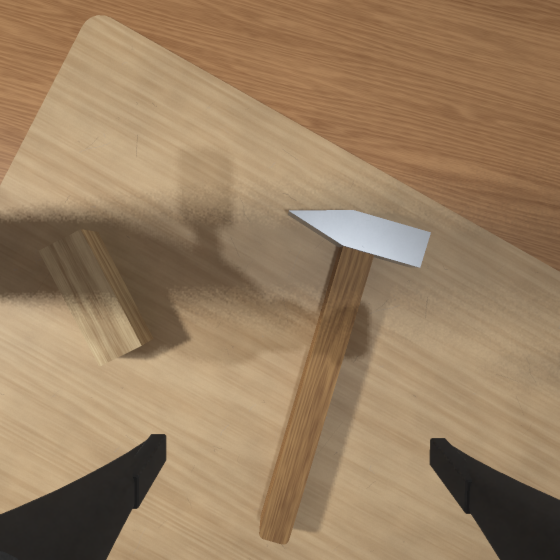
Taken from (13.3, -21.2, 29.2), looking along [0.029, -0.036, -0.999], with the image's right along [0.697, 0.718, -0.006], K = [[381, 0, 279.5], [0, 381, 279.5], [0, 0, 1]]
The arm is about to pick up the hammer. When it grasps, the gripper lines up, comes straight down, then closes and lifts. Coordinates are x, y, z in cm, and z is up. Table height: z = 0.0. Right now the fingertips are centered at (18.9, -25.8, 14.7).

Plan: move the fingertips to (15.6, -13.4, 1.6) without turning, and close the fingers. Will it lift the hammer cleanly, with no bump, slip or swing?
No

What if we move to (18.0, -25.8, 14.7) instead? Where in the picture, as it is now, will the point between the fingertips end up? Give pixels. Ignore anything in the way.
(280, 432)

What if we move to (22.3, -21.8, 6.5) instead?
(378, 376)
